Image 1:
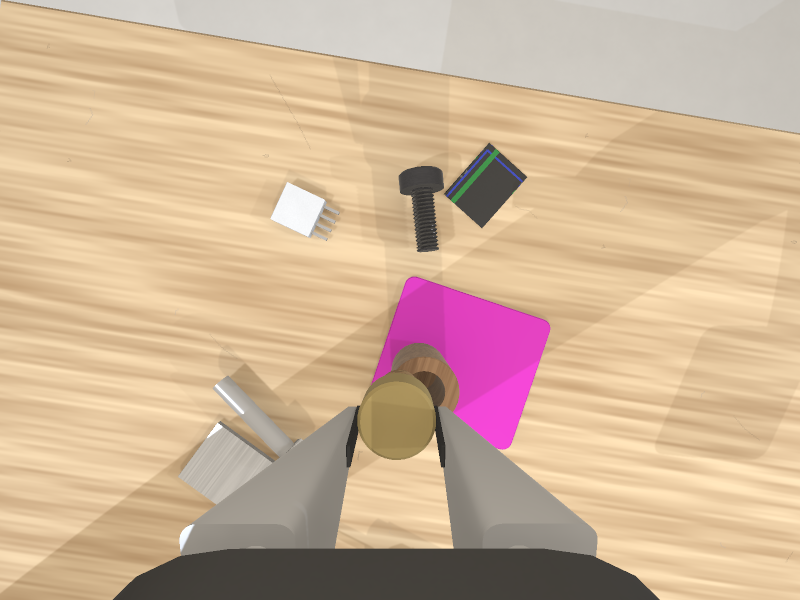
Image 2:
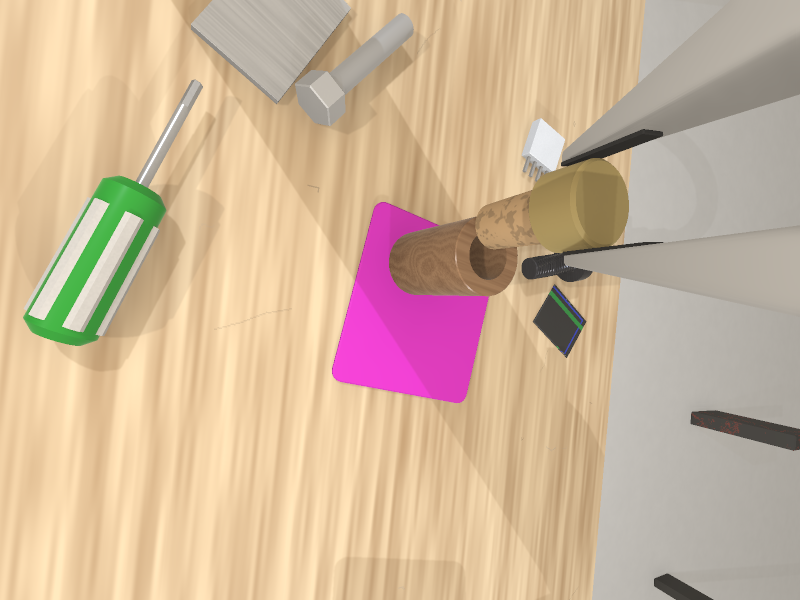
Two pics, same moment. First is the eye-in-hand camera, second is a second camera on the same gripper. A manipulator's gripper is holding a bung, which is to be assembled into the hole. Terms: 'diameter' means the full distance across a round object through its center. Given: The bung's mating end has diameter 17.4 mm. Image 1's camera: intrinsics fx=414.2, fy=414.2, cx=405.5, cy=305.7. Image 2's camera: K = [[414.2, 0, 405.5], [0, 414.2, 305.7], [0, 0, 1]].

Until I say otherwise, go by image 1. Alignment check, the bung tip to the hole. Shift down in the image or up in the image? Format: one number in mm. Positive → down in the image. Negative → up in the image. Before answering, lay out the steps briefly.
Tip at (399, 389), hole at (424, 392)
Gap along the axis ≈ 1.2 mm
Pushed straight in, it lands at (399, 388)
Its miss has a component of 3.6 px up in the image
Scale that way ≈ 2.39 px/mm
Offset = 3.6 / 2.39 = 1.5 mm
Final answer: 1.5
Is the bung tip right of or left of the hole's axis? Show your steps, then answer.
Tip at (399, 389), hole at (424, 392)
Gap along the axis ≈ 1.2 mm
Pushed straight in, it lands at (399, 388)
Its miss has a component of 25.1 px left
Scale that way ≈ 2.4 px/mm
Offset = 25.1 / 2.4 = 10.5 mm
Final answer: Left
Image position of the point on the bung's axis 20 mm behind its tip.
(398, 401)
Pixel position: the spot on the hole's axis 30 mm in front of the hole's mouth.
(428, 412)
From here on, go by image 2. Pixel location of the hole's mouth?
(488, 255)
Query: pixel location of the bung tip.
(493, 226)
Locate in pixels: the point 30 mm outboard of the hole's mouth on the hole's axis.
(554, 248)
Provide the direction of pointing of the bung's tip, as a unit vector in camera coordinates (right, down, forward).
[-0.49, -0.02, 0.87]
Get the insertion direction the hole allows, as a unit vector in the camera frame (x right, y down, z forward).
[-0.49, -0.03, 0.87]
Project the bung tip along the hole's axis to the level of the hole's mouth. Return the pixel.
(490, 227)
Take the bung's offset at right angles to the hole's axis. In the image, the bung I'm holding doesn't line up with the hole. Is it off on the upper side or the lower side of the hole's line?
upper
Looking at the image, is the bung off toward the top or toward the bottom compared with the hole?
It's off toward the top of the image.
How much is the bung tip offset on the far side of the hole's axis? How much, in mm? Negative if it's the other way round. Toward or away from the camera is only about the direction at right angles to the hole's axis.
2.9
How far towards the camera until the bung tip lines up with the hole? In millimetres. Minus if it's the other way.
2.9
